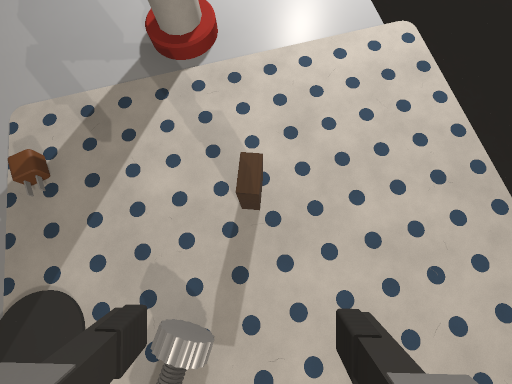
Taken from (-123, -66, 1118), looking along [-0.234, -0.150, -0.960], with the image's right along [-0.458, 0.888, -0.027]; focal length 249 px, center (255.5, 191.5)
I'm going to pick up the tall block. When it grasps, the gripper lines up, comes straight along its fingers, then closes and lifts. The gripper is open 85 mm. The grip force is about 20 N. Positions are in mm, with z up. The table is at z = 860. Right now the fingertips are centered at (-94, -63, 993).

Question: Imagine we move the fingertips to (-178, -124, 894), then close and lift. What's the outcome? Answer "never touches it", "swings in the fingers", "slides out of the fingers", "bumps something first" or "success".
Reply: success
